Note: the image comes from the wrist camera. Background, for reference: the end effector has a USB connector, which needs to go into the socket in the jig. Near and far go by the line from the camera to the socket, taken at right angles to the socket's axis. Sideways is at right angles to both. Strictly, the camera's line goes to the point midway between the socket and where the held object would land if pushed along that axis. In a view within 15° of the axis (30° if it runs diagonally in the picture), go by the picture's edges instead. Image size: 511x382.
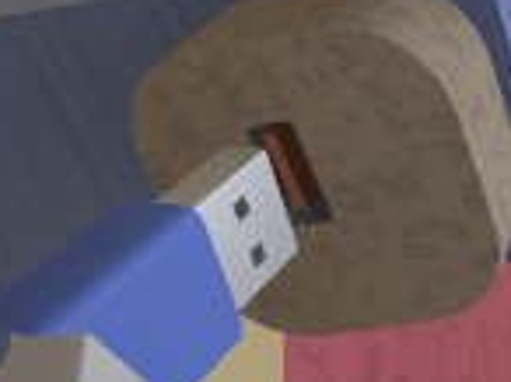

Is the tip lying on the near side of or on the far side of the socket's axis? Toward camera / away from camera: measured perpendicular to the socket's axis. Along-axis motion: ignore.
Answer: near side
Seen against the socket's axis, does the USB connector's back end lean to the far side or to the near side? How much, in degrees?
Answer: 9 degrees to the far side
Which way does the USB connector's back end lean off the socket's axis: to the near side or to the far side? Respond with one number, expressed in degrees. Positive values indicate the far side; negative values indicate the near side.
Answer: +9
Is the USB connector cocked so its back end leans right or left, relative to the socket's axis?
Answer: left
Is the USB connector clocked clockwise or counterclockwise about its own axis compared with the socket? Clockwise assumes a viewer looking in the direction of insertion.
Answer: clockwise
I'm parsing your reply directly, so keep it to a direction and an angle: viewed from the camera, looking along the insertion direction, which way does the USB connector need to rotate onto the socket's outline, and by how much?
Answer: counterclockwise 7°
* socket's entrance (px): (290, 175)
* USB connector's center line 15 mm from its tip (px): (163, 289)
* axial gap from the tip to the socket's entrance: 9.5 mm
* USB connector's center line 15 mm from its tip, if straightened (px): (192, 286)
